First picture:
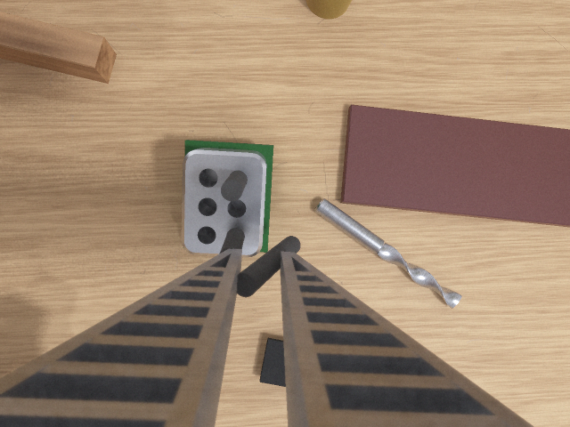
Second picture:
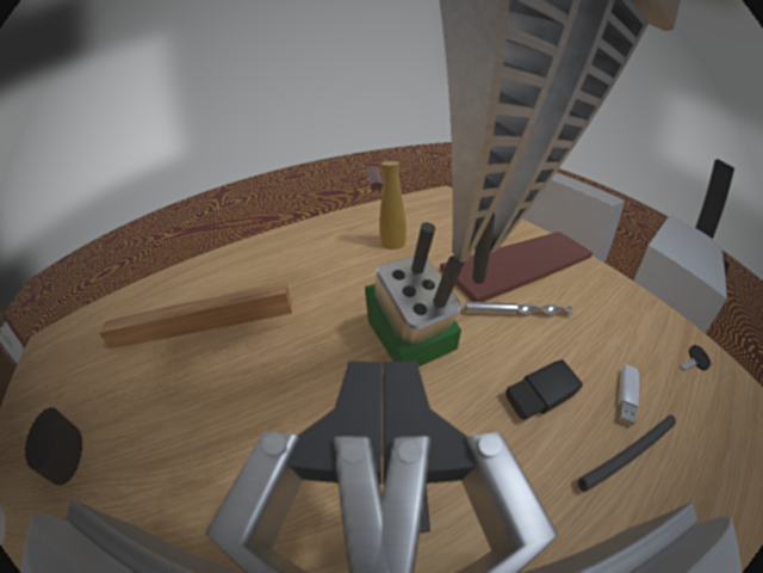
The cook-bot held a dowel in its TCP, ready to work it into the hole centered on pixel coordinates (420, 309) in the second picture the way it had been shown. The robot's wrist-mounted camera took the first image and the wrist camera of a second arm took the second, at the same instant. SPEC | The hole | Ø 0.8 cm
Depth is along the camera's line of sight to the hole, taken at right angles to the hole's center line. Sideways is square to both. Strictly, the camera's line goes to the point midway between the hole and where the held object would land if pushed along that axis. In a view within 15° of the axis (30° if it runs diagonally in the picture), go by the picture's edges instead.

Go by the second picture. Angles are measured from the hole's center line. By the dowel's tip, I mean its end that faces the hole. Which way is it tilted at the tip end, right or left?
right

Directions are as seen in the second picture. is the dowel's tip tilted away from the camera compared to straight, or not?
yes

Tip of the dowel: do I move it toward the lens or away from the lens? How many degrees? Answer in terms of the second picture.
Toward the lens, 16°

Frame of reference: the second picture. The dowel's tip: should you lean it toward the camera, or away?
toward

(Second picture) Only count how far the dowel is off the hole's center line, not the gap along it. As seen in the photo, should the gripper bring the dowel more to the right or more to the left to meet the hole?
It should bring it more to the left.

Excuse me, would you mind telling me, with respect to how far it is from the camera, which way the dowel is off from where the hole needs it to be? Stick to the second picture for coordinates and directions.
Too far from the camera

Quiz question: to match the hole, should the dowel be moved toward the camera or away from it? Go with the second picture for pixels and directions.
Toward it

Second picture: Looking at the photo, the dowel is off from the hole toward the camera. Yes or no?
No
